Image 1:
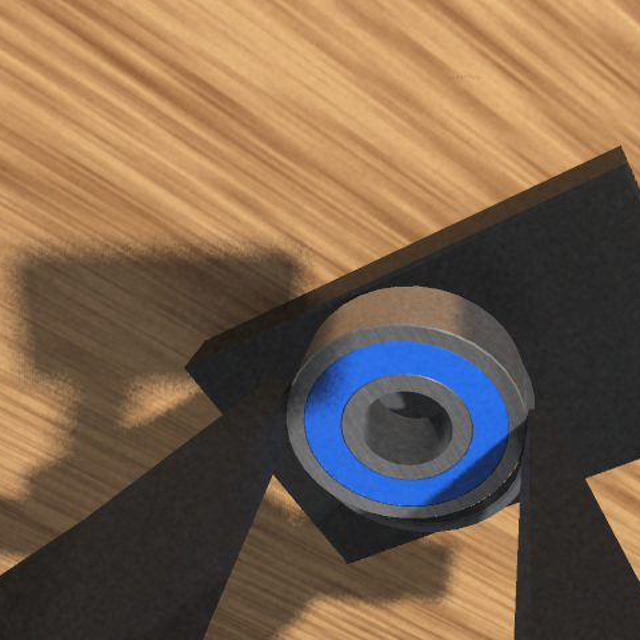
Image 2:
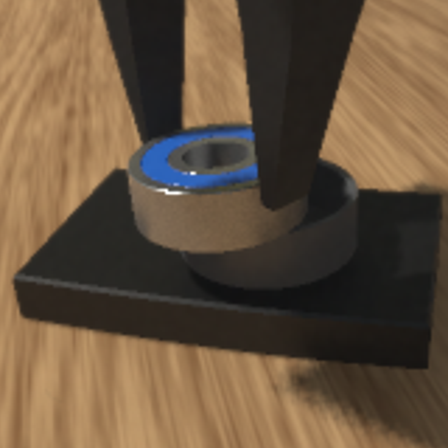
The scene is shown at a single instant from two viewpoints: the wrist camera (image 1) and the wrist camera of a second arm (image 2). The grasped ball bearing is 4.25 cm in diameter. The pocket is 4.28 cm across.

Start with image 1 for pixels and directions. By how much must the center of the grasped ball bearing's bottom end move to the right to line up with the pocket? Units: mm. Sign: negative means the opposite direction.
3.8

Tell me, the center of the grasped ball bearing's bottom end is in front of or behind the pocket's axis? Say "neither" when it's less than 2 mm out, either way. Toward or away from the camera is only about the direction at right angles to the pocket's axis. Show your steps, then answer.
Image 1: leading end at [415, 384], pocket at [419, 447]
Image 2: leading end at [221, 208], pocket at [266, 188]
Let g be the gap along the axis, d the offset away from image 1's camera, and s the offset to the right in image 1
s ≈ -3.8 mm
In image 1 it looks -11.5 mm out along the axis: 0.64 g + 0.77 d + 0.01 s = -11.5
In image 2 it looks -11.1 mm across the axis (right is positive): 0.83 d - 0.56 s = -11.1
Solving: g = 1.3 mm, d = -15.9 mm
=> in front

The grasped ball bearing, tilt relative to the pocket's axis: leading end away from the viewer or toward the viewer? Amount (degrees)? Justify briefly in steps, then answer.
If it were straight, the grasped ball bearing would be seen about 35° from end-on
It's seen about 34° from end-on
Its rear end leans 35 - 34 = 1° toward the viewer, so its leading end points away from the viewer
=> away, 1°

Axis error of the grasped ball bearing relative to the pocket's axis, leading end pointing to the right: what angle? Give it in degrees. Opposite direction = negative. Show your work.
Leading end at [415, 384]
10 mm back along its center line: [409, 415]
If it were straight, that would be at [407, 415]
The difference has a component of 2.3 px to the right
At about 5.54 px/mm, that's 2.3 / 5.54 = 0.4 mm
Its rear end leans asin(0.4 / 10) = 2° that way, so its leading end points to the left
=> -2
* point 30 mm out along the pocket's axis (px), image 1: [394, 561]
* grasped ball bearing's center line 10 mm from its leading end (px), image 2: [217, 170]
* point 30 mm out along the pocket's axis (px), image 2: [262, 77]
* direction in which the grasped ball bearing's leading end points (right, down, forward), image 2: [0.02, 0.94, 0.35]
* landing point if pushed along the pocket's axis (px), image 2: [221, 212]
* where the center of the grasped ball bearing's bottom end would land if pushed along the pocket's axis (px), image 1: [416, 381]
